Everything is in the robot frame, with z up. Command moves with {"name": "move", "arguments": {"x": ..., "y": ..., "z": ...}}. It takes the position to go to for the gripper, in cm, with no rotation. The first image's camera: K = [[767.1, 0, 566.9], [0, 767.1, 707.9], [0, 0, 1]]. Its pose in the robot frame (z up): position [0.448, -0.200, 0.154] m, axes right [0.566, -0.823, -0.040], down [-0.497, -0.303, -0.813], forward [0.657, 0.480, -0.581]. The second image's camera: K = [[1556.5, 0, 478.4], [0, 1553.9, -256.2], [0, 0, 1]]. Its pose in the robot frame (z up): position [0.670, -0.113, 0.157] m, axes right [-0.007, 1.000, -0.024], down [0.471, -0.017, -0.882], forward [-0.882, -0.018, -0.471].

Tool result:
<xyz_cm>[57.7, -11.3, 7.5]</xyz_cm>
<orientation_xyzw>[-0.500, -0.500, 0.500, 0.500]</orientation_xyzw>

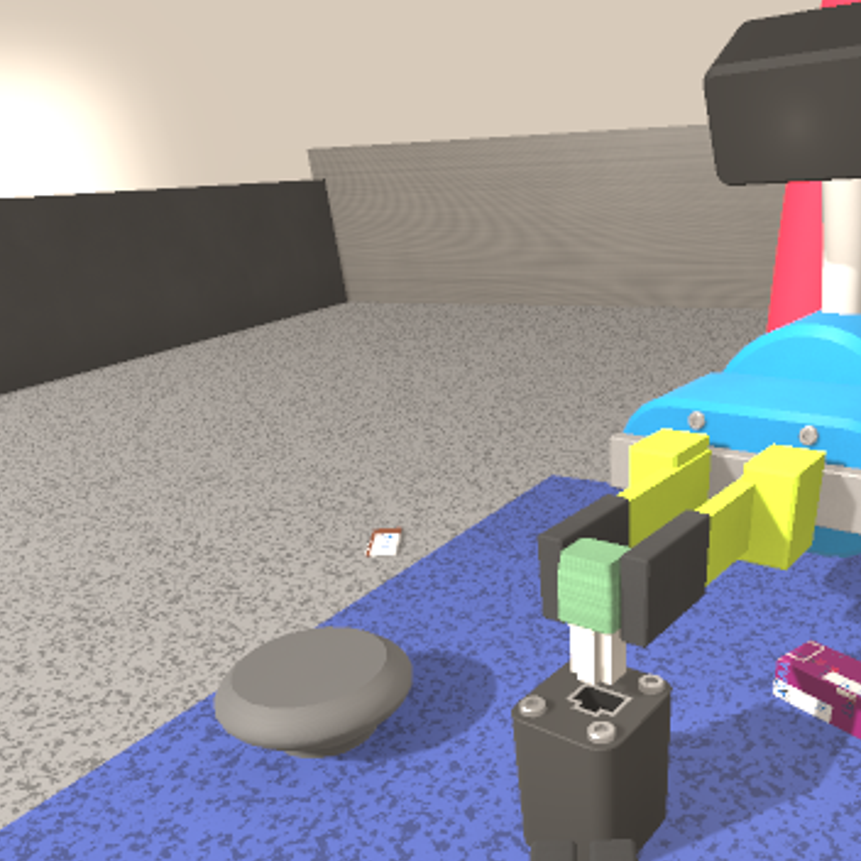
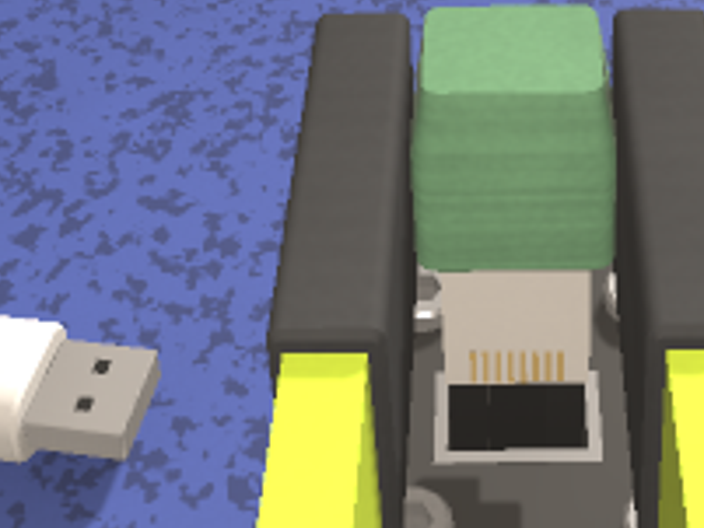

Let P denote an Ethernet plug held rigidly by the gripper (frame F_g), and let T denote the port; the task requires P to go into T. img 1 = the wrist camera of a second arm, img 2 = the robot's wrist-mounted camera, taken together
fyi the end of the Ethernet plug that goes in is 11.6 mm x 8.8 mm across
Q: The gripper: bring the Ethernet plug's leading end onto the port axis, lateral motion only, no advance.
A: {"name": "move", "arguments": {"x": 57.7, "y": -11.3, "z": 7.5}}
